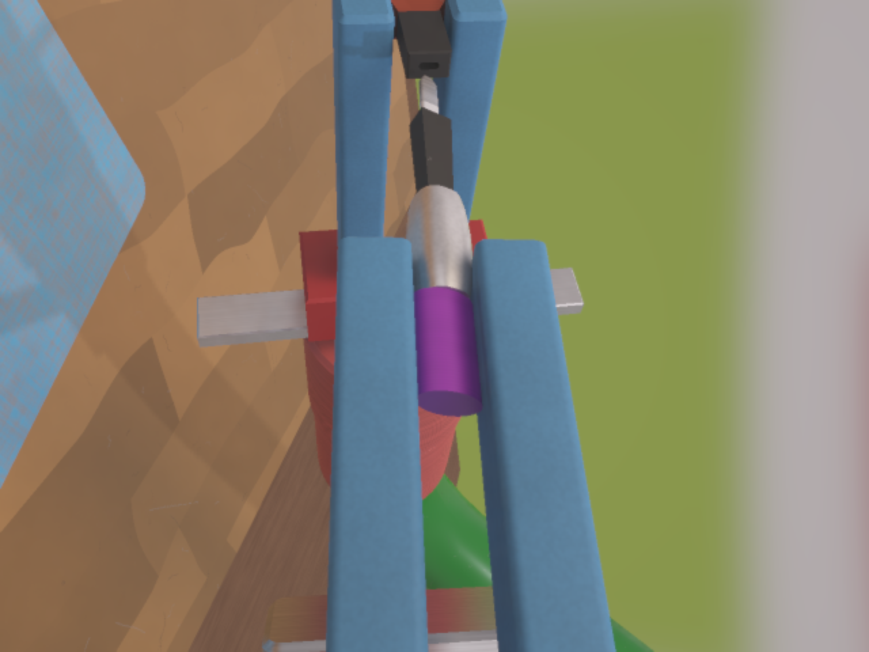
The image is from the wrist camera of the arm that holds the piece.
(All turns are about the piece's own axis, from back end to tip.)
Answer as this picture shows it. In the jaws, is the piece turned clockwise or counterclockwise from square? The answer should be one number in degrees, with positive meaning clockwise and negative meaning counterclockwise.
25.6
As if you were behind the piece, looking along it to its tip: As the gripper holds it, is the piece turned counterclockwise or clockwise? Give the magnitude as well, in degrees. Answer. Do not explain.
Clockwise, 25.6°
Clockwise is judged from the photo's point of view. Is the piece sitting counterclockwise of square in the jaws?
No
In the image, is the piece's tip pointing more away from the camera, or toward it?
Away
